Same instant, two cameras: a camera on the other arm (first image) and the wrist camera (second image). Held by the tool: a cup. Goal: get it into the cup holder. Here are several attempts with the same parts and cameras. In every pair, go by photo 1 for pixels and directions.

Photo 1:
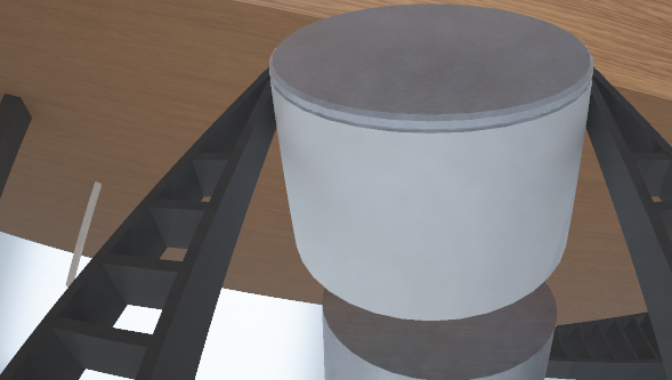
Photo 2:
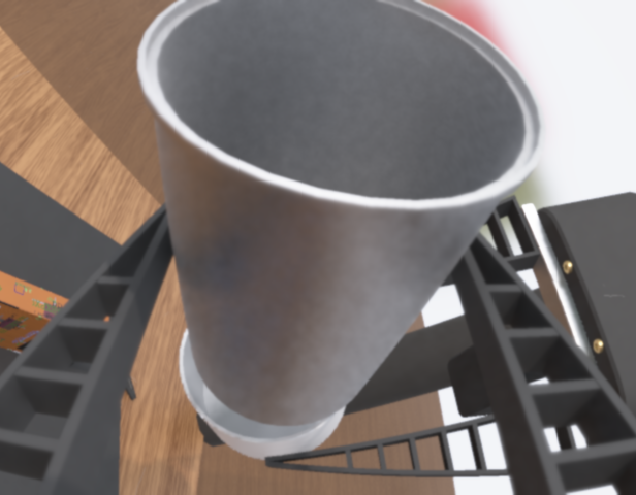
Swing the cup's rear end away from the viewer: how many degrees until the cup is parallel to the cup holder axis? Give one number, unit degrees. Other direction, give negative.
+8.8
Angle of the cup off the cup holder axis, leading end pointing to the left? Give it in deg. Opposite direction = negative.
-3.1
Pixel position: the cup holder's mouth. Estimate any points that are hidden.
(431, 220)

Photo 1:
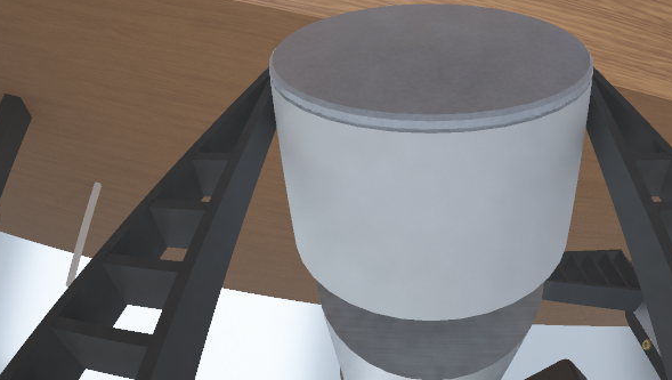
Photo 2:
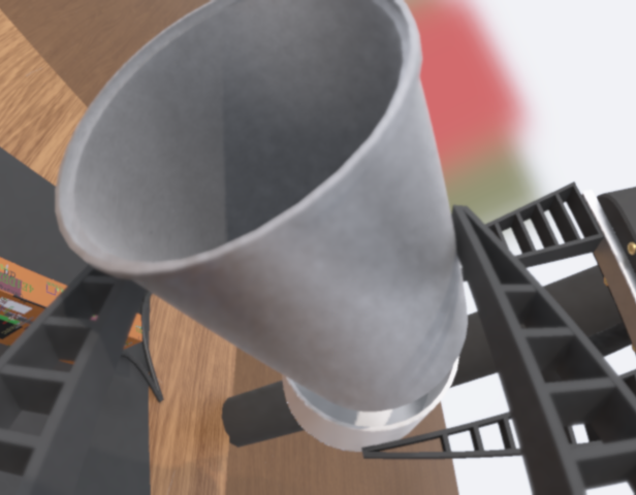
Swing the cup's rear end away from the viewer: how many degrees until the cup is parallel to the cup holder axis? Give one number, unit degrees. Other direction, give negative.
-22.1
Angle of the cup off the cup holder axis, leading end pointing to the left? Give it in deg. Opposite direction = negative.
-2.6
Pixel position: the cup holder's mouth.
(431, 220)

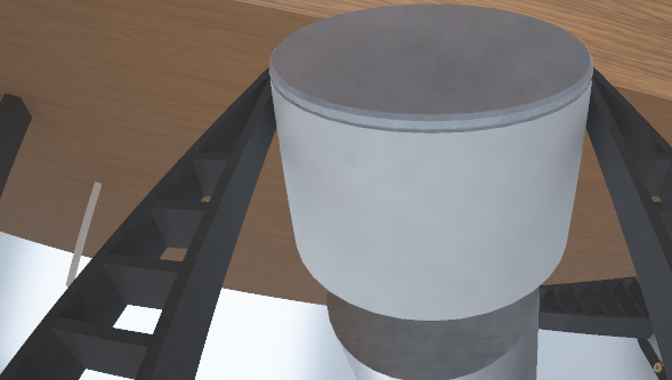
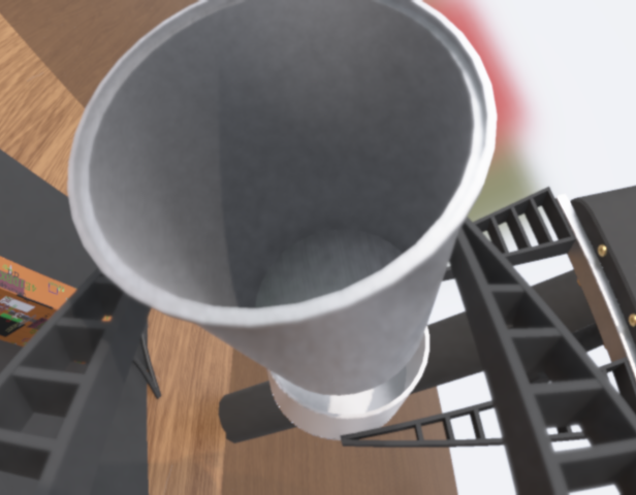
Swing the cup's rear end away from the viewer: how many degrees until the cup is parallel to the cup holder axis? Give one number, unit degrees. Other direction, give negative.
-11.2
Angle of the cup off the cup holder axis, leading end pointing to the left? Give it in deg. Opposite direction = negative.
+6.6
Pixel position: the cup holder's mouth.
(431, 220)

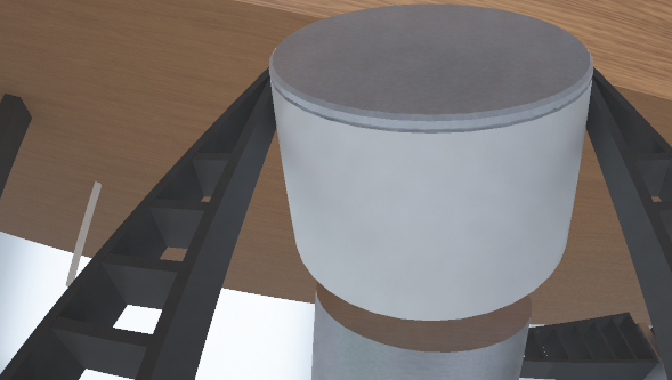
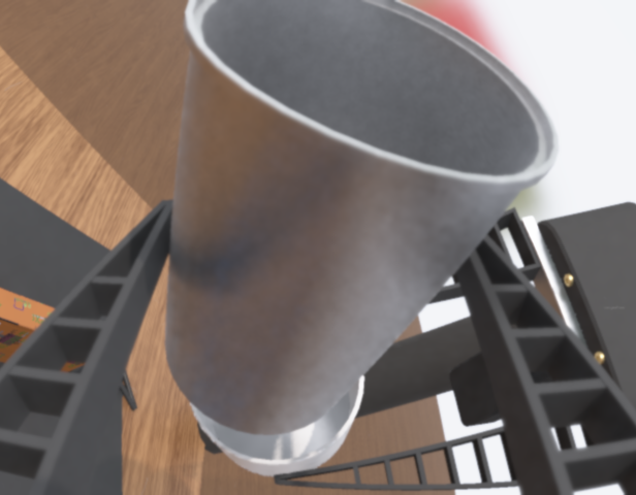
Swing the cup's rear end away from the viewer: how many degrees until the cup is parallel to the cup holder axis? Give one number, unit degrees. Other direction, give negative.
+17.3
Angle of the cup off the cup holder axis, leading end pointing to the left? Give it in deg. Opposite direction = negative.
-6.3
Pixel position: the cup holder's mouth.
(431, 220)
